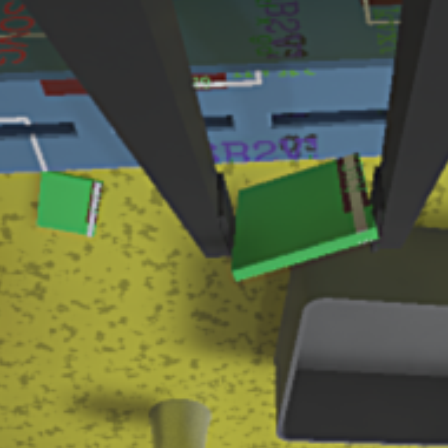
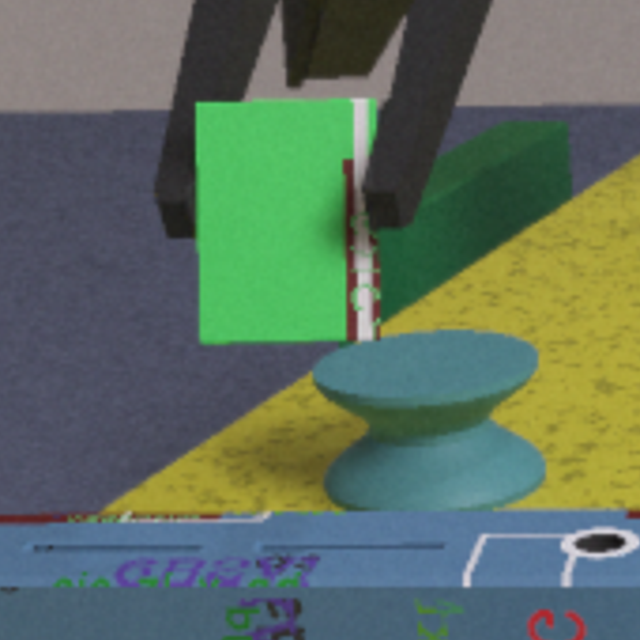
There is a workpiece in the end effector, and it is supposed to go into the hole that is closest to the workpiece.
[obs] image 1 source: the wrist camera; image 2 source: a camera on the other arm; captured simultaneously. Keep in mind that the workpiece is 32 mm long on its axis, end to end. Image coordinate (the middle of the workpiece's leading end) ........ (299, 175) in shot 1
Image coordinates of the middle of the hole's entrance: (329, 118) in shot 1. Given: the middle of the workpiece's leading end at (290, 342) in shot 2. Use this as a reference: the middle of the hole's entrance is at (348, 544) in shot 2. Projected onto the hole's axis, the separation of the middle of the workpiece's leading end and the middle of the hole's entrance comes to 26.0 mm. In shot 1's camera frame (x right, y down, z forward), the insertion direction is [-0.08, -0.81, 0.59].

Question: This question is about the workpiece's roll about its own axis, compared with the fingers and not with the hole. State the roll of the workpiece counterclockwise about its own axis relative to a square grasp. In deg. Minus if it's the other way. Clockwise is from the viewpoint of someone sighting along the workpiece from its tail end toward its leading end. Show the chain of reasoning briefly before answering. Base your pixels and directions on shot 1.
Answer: Across its leading end, its midline runs from (240, 194) to (360, 156)
Square in the fingers, that would run from (236, 178) to (362, 172)
So it's rolled about 16° counterclockwise
=> 16

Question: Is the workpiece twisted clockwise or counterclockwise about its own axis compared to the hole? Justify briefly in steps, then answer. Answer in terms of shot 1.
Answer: Across its leading end, its midline runs from (240, 194) to (360, 156)
Matched to the hole, that would run from (236, 178) to (362, 172)
So it's rolled about 16° counterclockwise
=> Counterclockwise

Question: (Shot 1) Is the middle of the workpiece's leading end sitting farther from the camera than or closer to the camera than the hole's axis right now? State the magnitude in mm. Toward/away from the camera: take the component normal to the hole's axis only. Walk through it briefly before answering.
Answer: Shot 1: leading end at (299, 175), hole at (329, 118)
Shot 2: leading end at (290, 342), hole at (348, 544)
Let g be the gap along the axis, d the offset away from shot 1's camera, and s the offset to the right in shot 1
s ≈ -6.8 mm
In shot 1 it looks 9.9 mm out along the axis: 0.61 g + 0.79 d + 0.02 s = 9.9
In shot 2 it looks 27.4 mm out along the axis: 0.93 g - 0.35 d - 0.08 s = 27.4
Solving: g = 26.1 mm, d = -7.4 mm
=> Closer, 7.4 mm

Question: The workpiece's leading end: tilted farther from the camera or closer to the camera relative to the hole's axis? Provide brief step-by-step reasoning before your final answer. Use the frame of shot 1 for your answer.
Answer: Leading end at (299, 175)
30 mm back along its center line: (303, 249)
If it were straight, that would be at (306, 294)
The difference has a component of 38.7 px closer to the camera
At about 4.12 px/mm, that's 38.7 / 4.12 = 9.4 mm
Its tail end leans asin(9.4 / 30) = 18° that way, so its leading end points farther from the camera
=> Farther
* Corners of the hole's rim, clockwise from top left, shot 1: (270, 115), (386, 110), (386, 121), (271, 126)
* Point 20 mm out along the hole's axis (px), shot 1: (335, 181)
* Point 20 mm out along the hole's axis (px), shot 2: (334, 400)
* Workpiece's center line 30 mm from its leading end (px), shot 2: (285, 116)
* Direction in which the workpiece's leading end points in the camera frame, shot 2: [0.02, 1.00, -0.01]
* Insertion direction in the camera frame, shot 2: [0.11, 0.95, 0.29]
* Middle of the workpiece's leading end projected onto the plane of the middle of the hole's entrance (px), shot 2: (309, 525)
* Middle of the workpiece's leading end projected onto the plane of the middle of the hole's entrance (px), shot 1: (294, 91)
